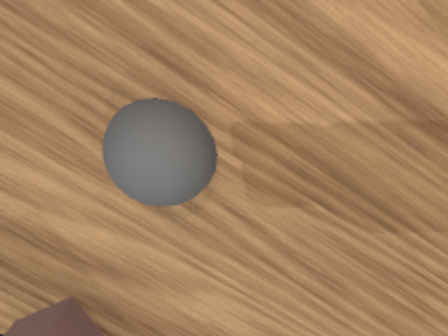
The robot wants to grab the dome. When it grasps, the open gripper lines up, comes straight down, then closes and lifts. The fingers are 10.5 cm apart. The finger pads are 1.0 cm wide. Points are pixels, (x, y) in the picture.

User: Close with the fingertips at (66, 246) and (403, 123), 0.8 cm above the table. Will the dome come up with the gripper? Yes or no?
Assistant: No
